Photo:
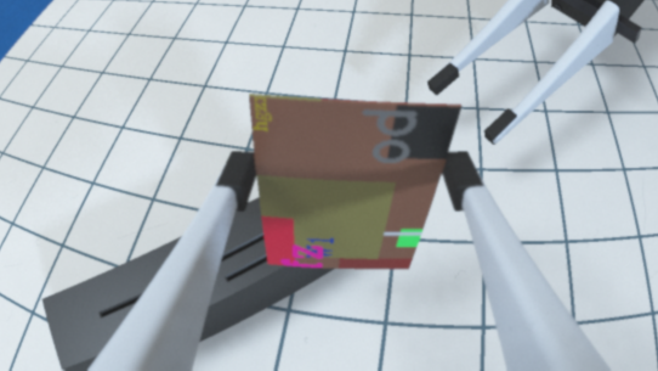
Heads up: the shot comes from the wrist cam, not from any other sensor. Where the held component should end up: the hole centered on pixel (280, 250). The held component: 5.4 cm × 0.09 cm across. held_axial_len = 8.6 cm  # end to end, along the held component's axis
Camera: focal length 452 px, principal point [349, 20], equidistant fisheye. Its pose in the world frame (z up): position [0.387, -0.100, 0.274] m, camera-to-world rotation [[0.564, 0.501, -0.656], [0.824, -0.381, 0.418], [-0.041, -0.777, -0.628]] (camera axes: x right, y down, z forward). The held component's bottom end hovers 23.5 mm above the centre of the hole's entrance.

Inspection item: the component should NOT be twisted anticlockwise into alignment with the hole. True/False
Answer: False

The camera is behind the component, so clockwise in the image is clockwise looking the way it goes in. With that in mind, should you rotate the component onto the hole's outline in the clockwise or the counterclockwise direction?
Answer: Rotate it in the counterclockwise direction.

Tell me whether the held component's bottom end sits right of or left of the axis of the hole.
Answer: right

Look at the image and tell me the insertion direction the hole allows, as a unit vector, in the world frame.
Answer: [0.00, 0.00, -1.00]

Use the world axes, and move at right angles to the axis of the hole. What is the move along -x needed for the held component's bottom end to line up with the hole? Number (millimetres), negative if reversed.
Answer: +29.5

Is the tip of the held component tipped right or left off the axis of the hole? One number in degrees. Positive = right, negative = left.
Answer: -9

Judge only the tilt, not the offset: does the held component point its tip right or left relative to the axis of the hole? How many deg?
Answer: left, 9°

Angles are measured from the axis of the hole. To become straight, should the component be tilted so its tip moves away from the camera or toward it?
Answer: It should be tilted so its tip moves away from the camera.

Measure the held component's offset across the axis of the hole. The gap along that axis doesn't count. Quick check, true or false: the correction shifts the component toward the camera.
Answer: False

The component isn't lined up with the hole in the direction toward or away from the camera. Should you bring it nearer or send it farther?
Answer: Farther
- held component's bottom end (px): [338, 267]
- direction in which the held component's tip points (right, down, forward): [-0.07, 0.86, 0.51]
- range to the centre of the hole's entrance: 21.2 cm
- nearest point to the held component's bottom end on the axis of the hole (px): [270, 229]
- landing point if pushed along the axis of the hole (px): [342, 285]
